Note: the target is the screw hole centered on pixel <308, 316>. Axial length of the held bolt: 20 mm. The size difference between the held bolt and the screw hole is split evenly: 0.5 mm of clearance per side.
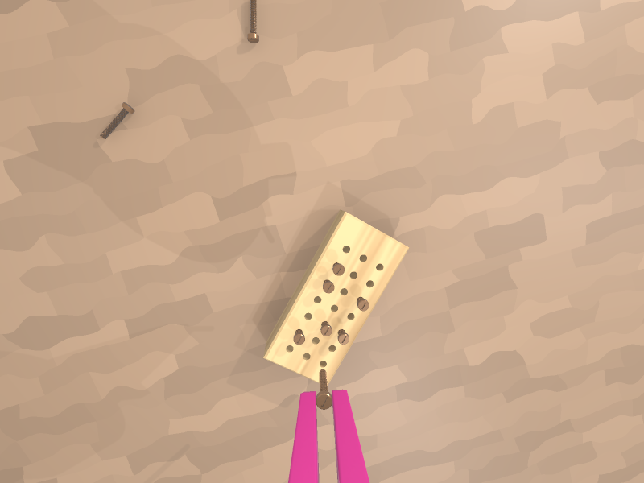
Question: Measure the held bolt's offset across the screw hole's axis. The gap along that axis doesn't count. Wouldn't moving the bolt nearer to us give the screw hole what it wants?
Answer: Yes
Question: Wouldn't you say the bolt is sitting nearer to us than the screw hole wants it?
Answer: No
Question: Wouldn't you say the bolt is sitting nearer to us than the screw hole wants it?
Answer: No
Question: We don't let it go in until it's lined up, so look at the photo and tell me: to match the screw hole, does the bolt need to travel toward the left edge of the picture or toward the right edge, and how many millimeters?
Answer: Toward the left edge, 2.9 mm
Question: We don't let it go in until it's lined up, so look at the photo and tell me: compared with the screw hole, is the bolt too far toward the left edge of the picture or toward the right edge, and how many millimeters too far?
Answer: Toward the right edge, 2.9 mm
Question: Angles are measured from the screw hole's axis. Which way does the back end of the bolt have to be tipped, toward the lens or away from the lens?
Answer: Away from the lens
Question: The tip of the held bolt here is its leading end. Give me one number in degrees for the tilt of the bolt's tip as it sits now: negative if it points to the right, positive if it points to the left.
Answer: -3°
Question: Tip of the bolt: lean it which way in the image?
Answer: Left
